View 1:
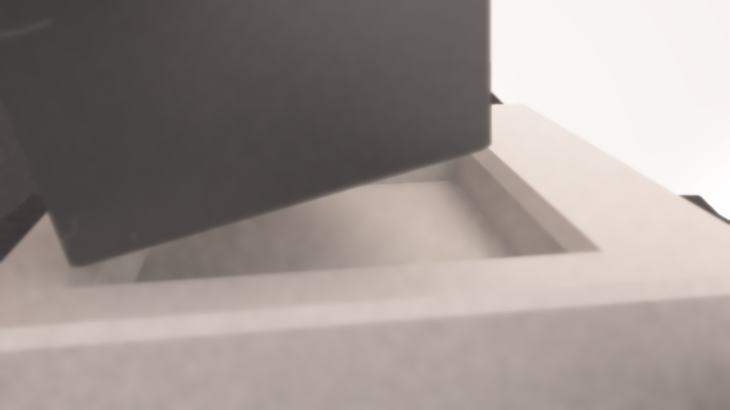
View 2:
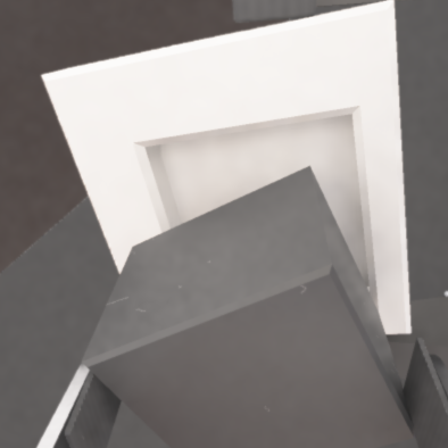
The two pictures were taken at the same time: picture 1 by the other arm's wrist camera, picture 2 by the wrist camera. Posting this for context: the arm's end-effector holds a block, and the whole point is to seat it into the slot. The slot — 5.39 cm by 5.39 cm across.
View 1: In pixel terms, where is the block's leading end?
(250, 132)
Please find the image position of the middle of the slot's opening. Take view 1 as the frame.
(324, 181)
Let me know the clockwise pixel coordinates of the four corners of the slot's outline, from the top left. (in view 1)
(166, 141), (456, 128), (578, 245), (82, 278)
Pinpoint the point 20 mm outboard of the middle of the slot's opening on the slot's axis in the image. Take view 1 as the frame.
(319, 42)
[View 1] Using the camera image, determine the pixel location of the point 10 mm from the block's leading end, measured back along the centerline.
(236, 64)
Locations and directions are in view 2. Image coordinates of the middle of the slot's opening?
(261, 231)
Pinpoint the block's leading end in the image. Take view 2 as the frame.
(261, 278)
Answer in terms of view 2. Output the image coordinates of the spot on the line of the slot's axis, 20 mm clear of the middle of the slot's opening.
(247, 269)
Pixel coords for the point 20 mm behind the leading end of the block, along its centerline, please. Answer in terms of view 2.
(261, 330)
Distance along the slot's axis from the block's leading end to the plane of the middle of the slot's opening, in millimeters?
7.7 mm
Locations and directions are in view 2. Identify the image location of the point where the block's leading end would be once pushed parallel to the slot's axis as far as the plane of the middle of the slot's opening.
(266, 264)
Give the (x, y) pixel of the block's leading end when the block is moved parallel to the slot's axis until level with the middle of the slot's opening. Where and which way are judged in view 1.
(254, 183)
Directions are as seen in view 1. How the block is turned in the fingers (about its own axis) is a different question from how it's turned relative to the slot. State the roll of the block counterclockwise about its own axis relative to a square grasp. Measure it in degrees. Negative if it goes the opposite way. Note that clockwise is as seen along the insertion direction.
+27
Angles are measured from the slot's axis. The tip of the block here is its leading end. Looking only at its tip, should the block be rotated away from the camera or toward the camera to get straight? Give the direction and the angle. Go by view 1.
Toward the camera, 9°
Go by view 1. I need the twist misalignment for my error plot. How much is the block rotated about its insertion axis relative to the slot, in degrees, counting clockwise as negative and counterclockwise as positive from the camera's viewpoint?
15°
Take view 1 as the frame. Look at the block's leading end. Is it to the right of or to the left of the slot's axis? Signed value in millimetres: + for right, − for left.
-10.3
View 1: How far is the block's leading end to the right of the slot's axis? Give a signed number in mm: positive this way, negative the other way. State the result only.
-10.3
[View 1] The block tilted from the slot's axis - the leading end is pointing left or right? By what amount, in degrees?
Right, 6°
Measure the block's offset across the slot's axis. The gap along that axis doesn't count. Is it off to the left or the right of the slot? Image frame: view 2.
right
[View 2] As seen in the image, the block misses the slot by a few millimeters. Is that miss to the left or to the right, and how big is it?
To the right, 4.2 mm
